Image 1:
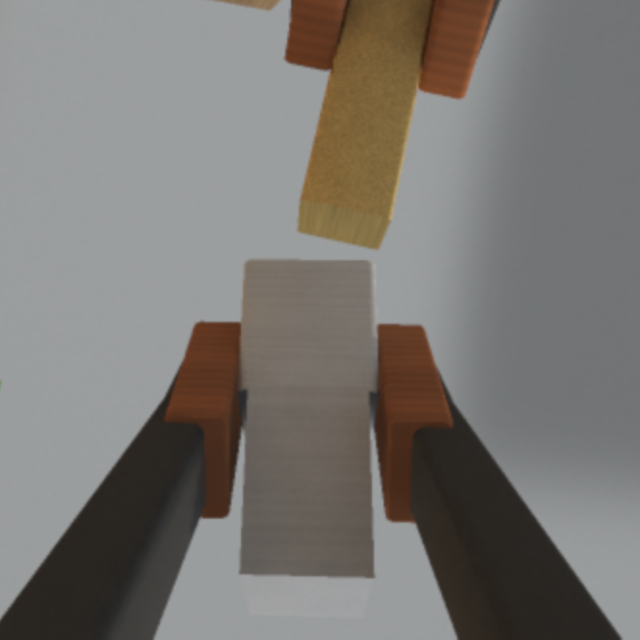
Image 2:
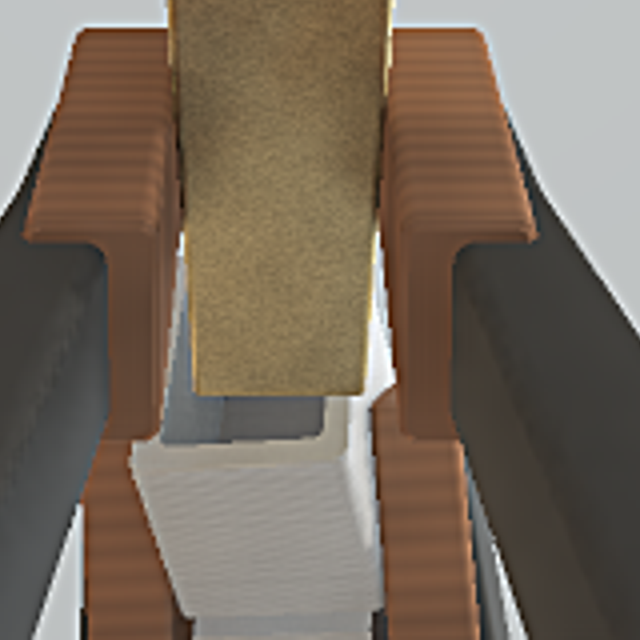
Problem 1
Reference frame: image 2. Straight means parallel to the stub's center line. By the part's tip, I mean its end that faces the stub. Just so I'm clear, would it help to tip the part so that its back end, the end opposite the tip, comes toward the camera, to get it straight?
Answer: No
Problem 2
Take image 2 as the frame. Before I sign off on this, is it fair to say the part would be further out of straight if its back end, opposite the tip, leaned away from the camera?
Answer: No
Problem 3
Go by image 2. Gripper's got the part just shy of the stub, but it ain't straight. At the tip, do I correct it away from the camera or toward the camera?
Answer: Toward
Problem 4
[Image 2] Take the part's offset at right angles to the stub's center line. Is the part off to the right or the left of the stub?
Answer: It's off to the left.
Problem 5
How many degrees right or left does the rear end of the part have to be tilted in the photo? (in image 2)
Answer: 11° left.
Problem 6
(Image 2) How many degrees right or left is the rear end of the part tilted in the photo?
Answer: 11° right.
